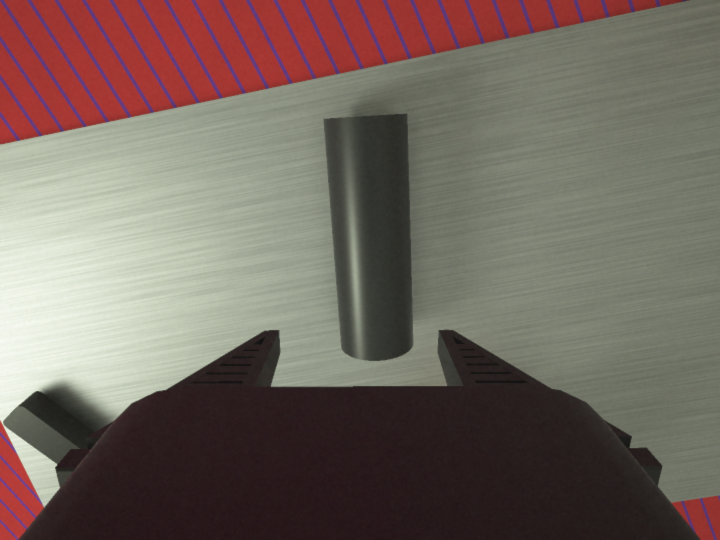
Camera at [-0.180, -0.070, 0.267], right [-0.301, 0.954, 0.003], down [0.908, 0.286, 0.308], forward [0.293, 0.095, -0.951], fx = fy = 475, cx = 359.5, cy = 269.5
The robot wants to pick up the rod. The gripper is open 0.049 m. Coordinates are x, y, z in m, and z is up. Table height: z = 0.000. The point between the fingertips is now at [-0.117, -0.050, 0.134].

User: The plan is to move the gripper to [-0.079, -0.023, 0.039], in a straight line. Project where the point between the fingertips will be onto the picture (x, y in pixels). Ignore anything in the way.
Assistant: [386, 335]

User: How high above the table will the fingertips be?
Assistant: 0.039 m

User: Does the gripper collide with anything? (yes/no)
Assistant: no

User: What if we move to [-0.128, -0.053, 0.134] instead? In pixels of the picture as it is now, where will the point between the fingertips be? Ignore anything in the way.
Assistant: [361, 306]

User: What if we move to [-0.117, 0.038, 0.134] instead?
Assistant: [616, 414]

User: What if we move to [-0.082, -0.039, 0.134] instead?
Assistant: [359, 439]

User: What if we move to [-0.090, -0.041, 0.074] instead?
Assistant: [361, 338]
